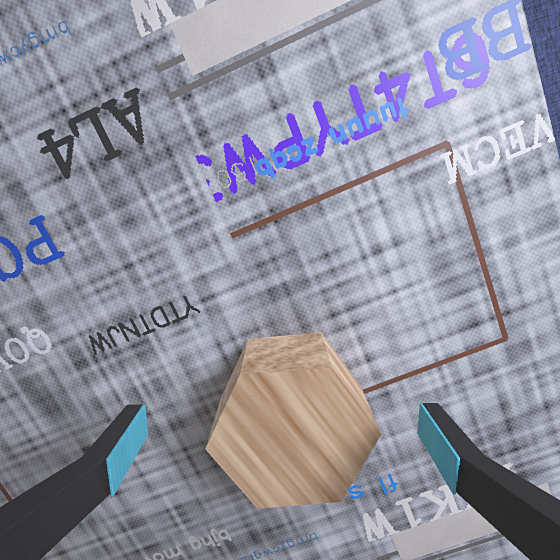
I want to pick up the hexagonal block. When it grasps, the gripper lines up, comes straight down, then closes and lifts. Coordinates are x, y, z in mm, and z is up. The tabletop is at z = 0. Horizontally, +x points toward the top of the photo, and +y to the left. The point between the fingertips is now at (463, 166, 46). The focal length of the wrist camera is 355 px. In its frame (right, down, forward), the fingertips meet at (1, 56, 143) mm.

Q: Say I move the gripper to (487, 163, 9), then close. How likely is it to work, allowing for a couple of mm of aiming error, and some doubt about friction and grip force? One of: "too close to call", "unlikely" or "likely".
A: unlikely
